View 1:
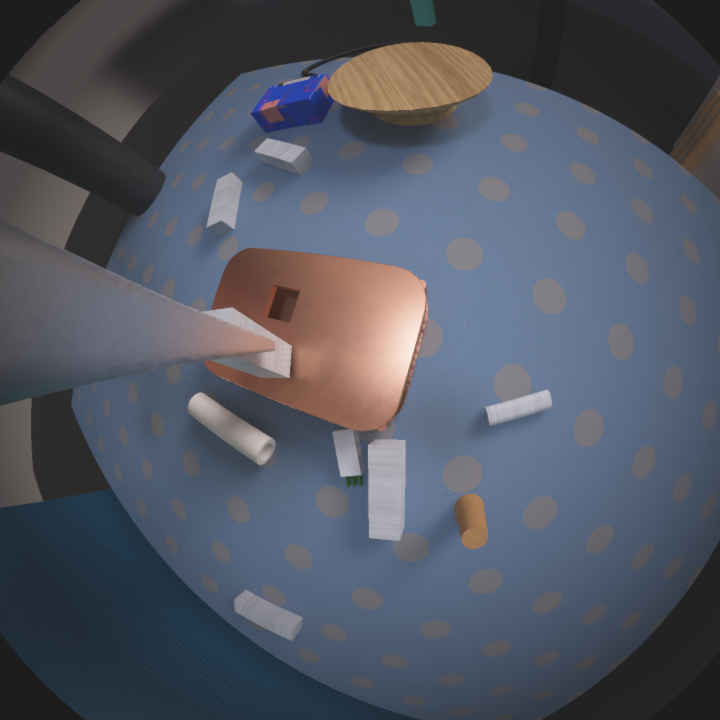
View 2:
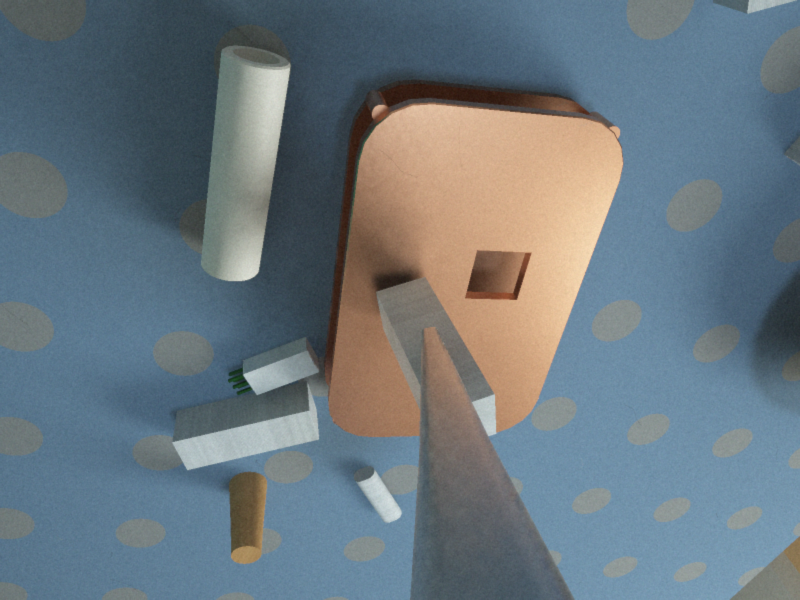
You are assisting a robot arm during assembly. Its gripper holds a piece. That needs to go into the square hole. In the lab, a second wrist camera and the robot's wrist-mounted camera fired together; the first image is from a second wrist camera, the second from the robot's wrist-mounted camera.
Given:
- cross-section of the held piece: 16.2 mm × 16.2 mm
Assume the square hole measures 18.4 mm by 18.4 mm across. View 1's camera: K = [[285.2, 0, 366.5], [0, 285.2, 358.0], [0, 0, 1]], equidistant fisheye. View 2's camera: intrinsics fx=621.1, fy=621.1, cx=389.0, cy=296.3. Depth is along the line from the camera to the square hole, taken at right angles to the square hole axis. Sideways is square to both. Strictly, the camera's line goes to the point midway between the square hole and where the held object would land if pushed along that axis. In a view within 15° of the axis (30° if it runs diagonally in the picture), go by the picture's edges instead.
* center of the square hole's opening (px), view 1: (281, 303)
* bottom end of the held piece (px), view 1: (276, 362)
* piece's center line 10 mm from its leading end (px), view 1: (266, 357)
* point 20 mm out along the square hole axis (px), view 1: (260, 292)
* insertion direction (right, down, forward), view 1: [0.25, 0.10, 0.96]
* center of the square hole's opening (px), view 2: (497, 275)
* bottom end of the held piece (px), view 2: (403, 303)
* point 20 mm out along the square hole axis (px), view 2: (518, 312)
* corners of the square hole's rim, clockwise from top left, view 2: (477, 250), (531, 252), (517, 299), (464, 298)
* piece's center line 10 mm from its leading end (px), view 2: (414, 323)
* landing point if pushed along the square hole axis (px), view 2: (402, 298)
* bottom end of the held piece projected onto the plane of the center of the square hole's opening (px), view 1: (279, 362)

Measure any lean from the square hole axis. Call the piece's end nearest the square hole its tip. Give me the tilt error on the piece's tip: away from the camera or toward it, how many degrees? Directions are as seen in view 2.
Toward the camera, 6°

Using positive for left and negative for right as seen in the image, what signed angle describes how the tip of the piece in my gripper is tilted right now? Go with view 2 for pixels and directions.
6°

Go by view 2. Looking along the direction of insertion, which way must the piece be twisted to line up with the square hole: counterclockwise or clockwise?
clockwise

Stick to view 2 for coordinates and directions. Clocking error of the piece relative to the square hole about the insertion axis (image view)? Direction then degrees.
CCW 17 deg
